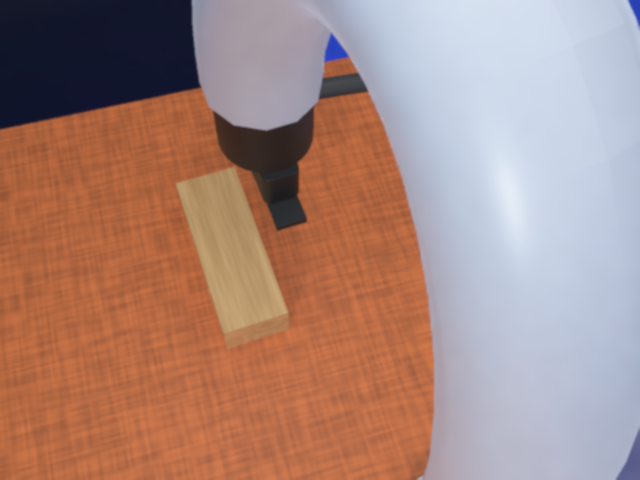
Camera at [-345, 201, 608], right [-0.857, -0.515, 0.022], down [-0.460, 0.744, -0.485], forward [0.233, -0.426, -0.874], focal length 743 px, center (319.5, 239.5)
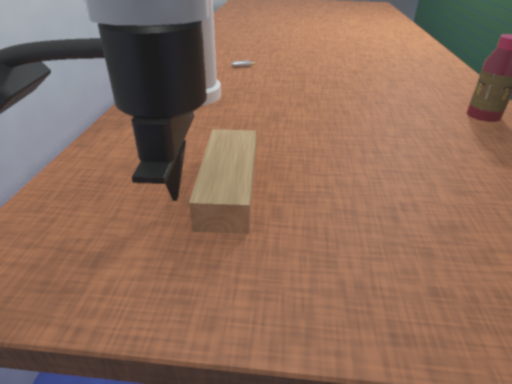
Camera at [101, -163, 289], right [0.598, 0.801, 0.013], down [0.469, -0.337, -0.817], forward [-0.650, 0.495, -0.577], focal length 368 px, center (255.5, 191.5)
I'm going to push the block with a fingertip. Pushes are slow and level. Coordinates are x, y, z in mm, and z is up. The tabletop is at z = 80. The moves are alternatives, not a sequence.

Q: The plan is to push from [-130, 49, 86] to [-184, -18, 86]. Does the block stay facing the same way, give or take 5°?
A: No

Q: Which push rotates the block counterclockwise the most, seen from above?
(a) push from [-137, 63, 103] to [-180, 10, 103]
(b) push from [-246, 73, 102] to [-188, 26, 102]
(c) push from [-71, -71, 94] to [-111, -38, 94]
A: (a)

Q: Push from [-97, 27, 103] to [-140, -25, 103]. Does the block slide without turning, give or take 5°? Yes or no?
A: No

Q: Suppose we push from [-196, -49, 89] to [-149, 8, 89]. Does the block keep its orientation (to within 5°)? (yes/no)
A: yes

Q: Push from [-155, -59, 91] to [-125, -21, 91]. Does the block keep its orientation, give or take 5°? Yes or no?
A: No

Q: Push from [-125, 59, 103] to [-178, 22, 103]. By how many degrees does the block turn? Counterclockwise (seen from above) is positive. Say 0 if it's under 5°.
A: 18

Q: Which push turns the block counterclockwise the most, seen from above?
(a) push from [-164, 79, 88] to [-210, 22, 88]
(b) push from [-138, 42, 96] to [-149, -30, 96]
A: (a)

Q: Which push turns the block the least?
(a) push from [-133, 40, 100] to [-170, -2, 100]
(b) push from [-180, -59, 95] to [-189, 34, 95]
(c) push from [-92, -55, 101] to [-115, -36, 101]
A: (c)
